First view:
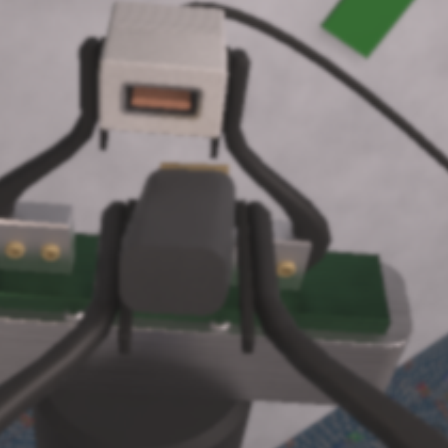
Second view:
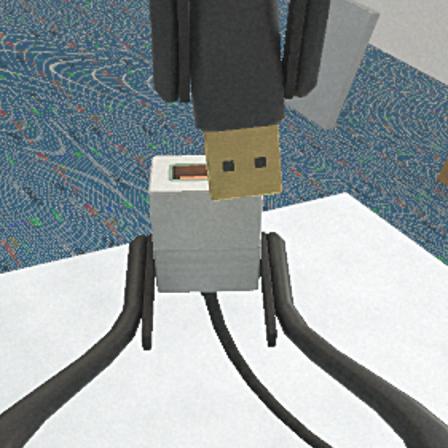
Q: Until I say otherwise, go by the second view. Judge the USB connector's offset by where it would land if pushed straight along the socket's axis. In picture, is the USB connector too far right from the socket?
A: Yes
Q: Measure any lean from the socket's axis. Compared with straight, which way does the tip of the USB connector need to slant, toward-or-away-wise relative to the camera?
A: Away from the camera
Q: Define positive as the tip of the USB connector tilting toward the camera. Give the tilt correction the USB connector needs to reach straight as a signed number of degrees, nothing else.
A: -17
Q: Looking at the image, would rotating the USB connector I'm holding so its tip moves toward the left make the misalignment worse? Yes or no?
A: No
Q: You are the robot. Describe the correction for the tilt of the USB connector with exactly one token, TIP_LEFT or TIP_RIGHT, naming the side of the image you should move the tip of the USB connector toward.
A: TIP_LEFT
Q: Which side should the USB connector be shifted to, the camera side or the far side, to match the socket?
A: The far side, 12.1 mm.
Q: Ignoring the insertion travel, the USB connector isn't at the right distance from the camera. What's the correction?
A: Move it farther from the camera.
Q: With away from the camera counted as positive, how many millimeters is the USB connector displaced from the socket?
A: -12.1 mm
